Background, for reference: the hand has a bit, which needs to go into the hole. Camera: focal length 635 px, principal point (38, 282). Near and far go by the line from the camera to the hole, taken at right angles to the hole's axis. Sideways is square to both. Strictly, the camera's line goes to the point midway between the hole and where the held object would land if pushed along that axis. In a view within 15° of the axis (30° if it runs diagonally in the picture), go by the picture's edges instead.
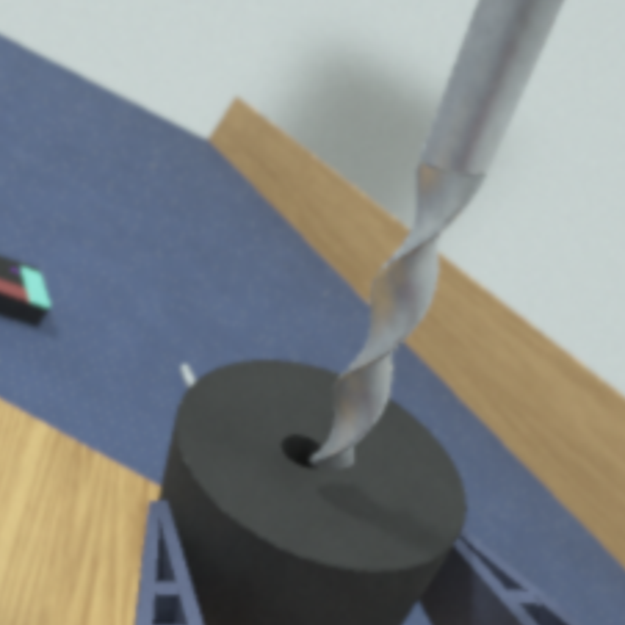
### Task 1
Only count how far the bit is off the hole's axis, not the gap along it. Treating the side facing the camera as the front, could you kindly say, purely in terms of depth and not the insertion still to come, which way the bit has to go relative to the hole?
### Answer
Toward the back

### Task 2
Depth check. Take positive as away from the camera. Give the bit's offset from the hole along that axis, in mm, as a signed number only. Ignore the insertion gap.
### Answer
-5.7

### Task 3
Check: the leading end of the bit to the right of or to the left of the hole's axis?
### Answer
Right

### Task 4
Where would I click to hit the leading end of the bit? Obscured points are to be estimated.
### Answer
(332, 460)

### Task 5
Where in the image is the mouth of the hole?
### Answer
(304, 451)

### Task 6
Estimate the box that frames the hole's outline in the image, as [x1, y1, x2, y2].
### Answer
[280, 434, 327, 468]

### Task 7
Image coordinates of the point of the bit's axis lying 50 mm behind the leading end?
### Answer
(448, 176)

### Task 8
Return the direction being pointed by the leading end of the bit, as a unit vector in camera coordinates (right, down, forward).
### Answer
[-0.03, 0.84, 0.54]

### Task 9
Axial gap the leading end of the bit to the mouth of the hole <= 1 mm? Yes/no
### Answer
No

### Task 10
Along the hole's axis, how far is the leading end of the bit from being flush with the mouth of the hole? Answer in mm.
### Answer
5.6 mm

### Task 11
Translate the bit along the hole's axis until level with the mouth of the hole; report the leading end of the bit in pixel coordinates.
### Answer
(322, 483)

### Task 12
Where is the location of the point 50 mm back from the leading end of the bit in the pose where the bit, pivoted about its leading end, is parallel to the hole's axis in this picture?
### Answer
(451, 176)
